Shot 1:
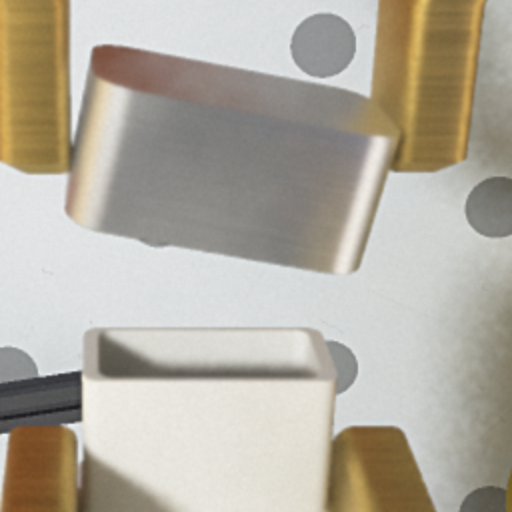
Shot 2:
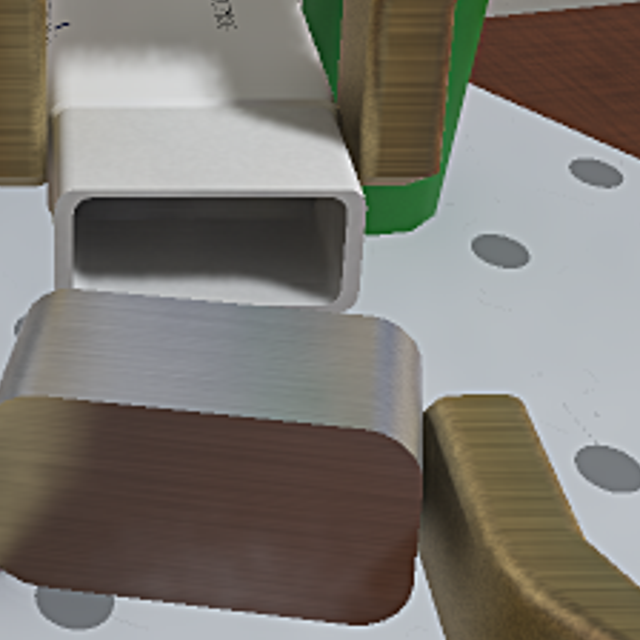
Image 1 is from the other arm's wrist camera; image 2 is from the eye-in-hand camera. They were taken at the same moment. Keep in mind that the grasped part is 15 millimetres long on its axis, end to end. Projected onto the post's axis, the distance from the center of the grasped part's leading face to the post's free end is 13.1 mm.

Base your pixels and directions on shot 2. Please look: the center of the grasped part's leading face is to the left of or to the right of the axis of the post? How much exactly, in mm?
left, 1.3 mm
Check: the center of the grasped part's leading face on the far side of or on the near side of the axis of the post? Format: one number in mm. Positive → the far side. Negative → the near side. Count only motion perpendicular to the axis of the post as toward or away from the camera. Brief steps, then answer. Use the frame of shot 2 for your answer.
Shot 2: leading end at (217, 392), post at (208, 252)
Shot 1: leading end at (208, 222), post at (206, 353)
Let g be the gap along the axis, d the offset away from shot 2's camera, and s the offset to the right in shot 2
s ≈ -1.3 mm
In shot 2 it looks 11.3 mm out along the axis: 0.51 g + 0.86 d + 0.01 s = 11.3
In shot 1 it looks 14.2 mm out along the axis: 0.88 g + 0.45 d - 0.13 s = 14.2
Solving: g = 13.2 mm, d = 5.3 mm
=> 5.3
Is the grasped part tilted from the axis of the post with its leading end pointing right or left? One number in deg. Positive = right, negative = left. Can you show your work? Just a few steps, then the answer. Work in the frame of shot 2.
Leading end at (217, 392)
10 mm back along its center line: (203, 466)
If it were straight, that would be at (229, 468)
The difference has a component of 25.1 px left
At about 13.11 px/mm, that's 25.1 / 13.11 = 1.9 mm
Its rear end leans asin(1.9 / 10) = 11° that way, so its leading end points right
=> 11
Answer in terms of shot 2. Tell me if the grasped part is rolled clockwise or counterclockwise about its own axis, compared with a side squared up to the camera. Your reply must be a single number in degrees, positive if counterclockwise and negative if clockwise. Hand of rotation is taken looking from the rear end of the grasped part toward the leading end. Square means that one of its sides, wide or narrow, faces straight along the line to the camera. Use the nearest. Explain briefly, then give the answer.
Across its leading end, its midline runs from (24, 373) to (417, 413)
Square to the camera, that would run from (25, 353) to (414, 432)
So it's rolled about 7° counterclockwise
=> 7
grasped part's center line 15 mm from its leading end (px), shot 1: (241, 92)
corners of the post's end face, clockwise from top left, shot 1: (83, 327), (320, 327), (340, 381), (82, 381)
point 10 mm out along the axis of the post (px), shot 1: (209, 269)
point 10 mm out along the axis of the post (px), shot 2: (219, 314)
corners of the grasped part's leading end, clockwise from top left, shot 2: (22, 281), (426, 318), (409, 502), (26, 459)
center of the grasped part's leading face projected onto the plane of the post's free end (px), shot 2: (203, 307)
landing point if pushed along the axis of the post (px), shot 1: (204, 329)
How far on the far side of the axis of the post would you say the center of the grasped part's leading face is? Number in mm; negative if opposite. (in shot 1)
5.6
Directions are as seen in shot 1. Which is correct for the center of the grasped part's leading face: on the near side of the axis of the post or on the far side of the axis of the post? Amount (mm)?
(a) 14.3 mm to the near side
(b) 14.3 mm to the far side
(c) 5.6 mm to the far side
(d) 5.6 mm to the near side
c
